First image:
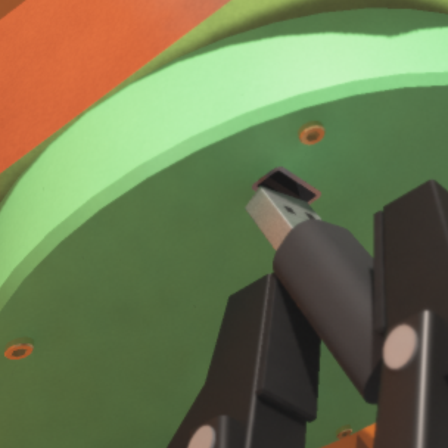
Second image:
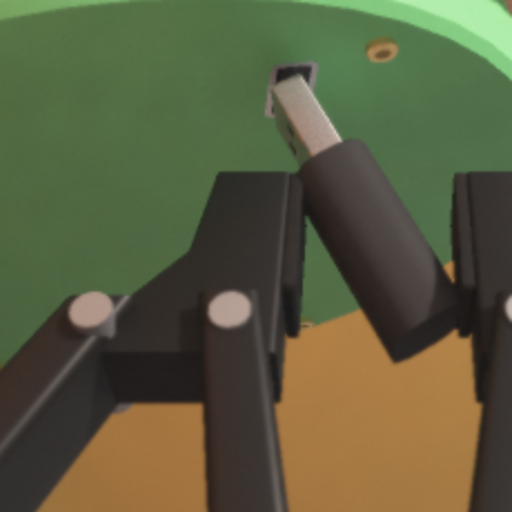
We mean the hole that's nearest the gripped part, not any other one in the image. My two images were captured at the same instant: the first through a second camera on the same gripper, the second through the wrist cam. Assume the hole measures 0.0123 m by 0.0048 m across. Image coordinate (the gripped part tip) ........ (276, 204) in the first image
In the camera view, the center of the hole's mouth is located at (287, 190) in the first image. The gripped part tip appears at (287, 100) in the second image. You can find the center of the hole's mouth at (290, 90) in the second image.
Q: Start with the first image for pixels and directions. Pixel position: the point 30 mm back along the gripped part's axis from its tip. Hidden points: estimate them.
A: (376, 331)

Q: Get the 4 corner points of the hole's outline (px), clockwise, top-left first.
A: (255, 185), (278, 169), (317, 195), (296, 210)

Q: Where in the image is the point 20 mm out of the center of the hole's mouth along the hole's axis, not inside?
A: (319, 293)

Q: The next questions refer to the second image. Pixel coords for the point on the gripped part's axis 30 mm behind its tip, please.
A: (398, 284)

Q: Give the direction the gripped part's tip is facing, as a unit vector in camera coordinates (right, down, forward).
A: [-0.50, -0.75, 0.43]

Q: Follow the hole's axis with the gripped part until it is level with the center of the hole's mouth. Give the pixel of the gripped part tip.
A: (283, 79)

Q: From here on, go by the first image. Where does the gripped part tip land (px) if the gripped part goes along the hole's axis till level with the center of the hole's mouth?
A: (271, 189)

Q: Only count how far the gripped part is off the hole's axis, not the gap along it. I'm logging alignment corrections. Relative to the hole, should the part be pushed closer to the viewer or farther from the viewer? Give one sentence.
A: It should be pushed farther from the viewer.

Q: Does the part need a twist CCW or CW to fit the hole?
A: It needs a 9.3° twist CW.

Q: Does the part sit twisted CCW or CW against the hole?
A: It sits twisted 9.3° CCW.

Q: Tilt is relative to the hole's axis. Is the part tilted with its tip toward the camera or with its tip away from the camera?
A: It's tilted 9.1° with its tip away from the camera.

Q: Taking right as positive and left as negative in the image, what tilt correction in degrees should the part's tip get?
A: 15.9°

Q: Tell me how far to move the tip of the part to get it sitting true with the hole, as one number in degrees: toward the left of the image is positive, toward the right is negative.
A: -15.9°

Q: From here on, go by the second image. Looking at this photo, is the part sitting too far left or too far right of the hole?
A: It's sitting too far left.

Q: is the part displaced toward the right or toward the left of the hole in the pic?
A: toward the left

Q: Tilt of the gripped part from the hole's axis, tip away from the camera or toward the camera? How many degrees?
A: toward, 2.5°

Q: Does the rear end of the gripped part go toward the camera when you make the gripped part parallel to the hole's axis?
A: yes
